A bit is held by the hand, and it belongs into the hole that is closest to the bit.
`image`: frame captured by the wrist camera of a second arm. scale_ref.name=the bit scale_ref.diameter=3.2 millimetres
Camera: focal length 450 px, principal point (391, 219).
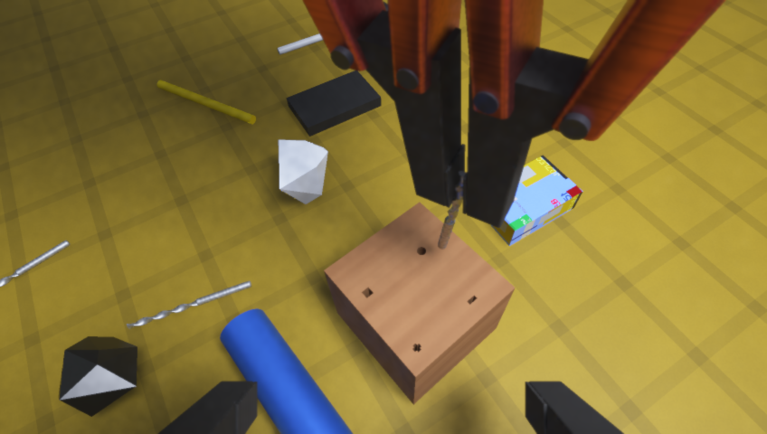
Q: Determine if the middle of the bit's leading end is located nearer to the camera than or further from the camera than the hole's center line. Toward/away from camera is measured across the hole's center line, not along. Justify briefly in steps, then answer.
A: Lower end at (442, 245), hole at (421, 251)
Gap along the axis ≈ 8.7 mm
Pushed straight in, it lands at (440, 257)
Its miss has a component of 4.6 px nearer to the camera
Scale that way ≈ 2.38 px/mm
Offset = 4.6 / 2.38 = 1.9 mm
=> nearer
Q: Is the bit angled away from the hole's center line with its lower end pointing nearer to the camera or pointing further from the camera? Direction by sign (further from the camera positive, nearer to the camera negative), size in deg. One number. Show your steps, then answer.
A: If it were straight, the bit would be seen about 31° from end-on
It's seen about 20° from end-on
Its back end leans 31 - 20 = 11° nearer to the camera, so its lower end points further from the camera
=> 11
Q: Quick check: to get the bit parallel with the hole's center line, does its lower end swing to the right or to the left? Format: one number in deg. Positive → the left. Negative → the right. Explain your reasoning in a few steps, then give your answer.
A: Lower end at (442, 245)
50 mm back along its center line: (463, 179)
If it were straight, that would be at (455, 144)
The difference has a component of 10.0 px to the right
At about 4.04 px/mm, that's 10.0 / 4.04 = 2.5 mm
Its back end leans asin(2.5 / 50) = 3° that way, so its lower end points to the left
=> -3
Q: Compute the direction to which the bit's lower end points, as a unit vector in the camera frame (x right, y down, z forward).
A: [0.00, 0.37, 0.93]
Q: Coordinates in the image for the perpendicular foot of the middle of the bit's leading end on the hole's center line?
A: (422, 238)
